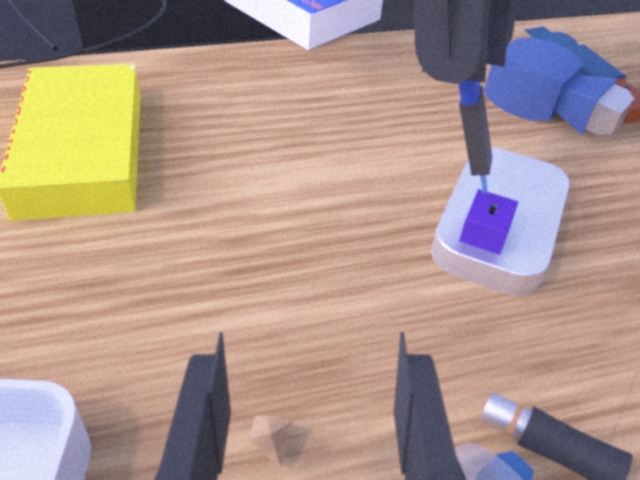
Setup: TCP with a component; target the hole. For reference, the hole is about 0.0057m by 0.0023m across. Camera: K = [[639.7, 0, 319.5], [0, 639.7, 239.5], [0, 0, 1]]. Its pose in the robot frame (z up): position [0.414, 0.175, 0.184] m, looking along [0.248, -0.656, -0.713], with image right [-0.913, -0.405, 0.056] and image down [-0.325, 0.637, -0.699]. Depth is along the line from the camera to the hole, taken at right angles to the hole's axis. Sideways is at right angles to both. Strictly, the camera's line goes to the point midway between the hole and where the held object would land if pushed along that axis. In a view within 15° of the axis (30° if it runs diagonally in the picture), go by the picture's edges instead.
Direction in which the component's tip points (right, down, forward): [0.28, 0.71, 0.64]
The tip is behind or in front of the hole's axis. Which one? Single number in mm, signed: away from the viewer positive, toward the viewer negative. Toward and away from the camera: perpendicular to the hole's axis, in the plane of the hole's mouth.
6.6
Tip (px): (485, 189)
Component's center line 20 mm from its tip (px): (478, 146)
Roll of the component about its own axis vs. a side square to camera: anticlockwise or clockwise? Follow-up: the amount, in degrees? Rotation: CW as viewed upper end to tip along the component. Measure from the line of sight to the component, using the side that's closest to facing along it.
11.5° clockwise
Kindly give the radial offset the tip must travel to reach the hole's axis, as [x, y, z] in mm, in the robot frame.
[-5.1, 6.4, 0.0]
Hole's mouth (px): (492, 209)
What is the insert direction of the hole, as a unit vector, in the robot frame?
[0.00, 0.00, -1.00]
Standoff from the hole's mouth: 3.1 mm
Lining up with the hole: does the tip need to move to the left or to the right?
Right
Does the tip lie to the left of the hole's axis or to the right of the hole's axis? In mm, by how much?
4.9 mm left
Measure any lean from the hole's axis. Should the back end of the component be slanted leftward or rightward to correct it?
It should be slanted rightward.
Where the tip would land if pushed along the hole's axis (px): (483, 195)
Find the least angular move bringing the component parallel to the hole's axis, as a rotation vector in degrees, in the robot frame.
[5, -19, 0]
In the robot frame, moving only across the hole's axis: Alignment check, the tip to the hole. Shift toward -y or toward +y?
+y
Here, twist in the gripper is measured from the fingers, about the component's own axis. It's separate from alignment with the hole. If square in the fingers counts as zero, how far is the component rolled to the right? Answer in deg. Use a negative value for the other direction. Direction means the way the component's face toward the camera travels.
18.4
